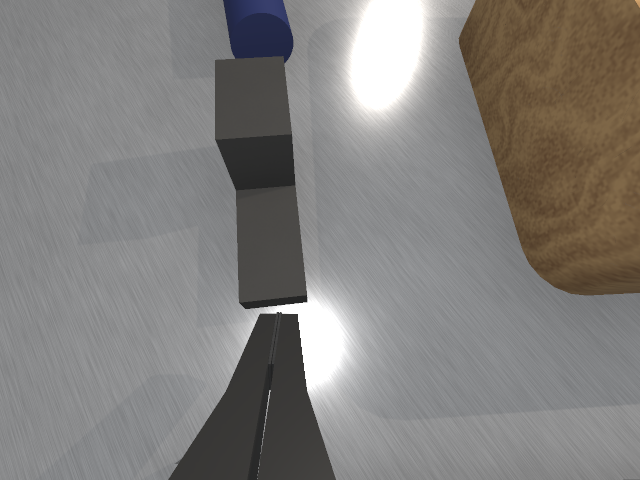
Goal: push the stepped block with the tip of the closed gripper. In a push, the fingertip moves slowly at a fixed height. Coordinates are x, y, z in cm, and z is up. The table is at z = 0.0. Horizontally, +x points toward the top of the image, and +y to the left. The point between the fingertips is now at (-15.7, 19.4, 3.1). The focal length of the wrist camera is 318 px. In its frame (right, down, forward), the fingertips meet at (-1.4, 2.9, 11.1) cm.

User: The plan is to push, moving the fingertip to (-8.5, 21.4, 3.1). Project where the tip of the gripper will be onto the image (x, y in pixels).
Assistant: (240, 153)

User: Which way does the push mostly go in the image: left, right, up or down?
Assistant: up

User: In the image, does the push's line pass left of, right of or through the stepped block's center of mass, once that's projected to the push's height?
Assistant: Left of it

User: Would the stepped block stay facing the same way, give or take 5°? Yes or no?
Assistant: No
